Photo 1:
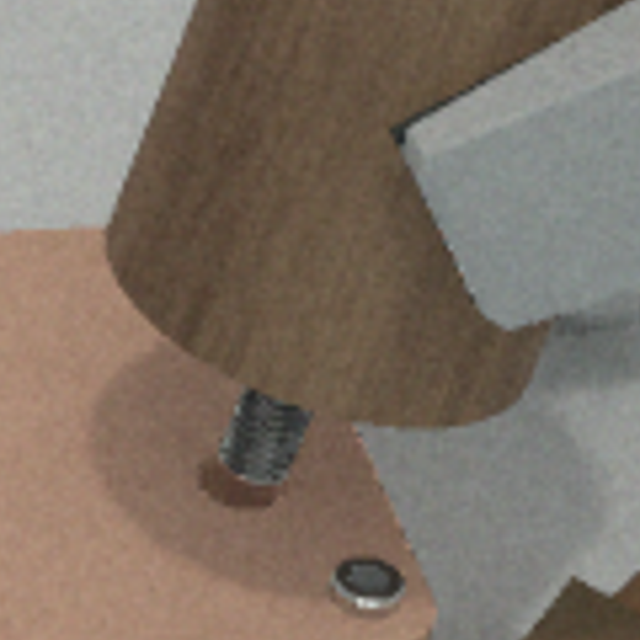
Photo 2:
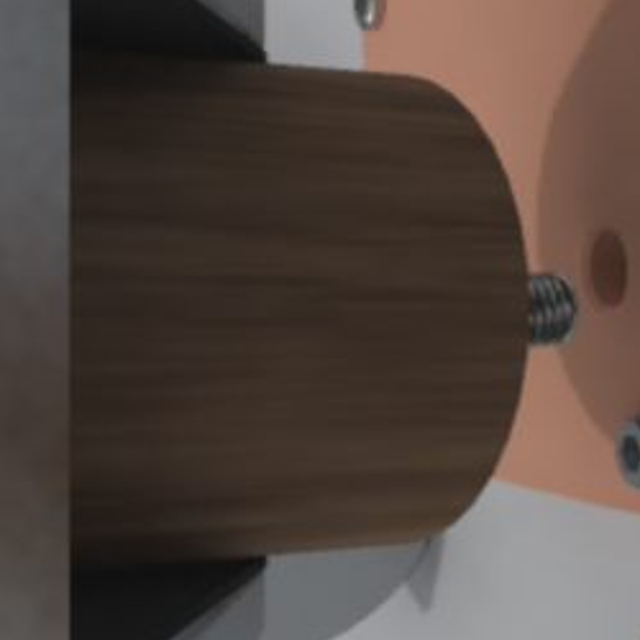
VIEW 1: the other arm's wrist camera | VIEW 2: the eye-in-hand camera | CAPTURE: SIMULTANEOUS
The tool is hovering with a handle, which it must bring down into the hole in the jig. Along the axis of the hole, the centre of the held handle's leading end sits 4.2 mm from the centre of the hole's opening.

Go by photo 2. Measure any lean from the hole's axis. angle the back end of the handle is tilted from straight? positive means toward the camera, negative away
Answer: +11°

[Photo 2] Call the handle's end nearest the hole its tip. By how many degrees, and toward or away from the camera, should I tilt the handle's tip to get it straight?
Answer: 11 degrees, toward the camera.

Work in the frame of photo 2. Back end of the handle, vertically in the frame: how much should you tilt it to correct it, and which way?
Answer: 3°, down

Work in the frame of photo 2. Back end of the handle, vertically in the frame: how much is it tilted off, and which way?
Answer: 3°, up

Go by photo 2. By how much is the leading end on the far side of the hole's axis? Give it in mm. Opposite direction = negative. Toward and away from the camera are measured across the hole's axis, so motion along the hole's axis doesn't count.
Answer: 0.6

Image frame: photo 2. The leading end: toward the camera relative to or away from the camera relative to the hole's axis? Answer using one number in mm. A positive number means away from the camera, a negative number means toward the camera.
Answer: 0.6

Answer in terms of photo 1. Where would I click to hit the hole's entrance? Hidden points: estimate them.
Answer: (241, 479)

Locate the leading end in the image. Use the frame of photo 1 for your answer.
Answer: (252, 464)

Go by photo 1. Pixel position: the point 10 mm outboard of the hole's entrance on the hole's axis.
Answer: (259, 382)

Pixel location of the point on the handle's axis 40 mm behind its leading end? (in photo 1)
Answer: (426, 21)

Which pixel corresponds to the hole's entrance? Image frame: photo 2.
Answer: (603, 268)

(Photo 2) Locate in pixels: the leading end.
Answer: (556, 309)

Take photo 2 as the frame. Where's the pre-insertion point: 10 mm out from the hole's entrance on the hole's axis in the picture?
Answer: (492, 273)

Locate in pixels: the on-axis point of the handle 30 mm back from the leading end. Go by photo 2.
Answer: (205, 309)

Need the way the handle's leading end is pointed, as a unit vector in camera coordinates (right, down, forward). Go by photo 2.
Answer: [0.75, 0.00, 0.66]

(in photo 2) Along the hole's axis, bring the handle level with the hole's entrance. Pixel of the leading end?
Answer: (602, 306)

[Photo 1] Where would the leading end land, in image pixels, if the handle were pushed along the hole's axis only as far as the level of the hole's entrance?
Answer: (245, 505)

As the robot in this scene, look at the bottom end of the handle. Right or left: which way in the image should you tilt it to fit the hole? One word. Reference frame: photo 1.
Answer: right

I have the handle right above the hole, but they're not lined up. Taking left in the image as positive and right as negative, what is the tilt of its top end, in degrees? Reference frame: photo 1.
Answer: -9°
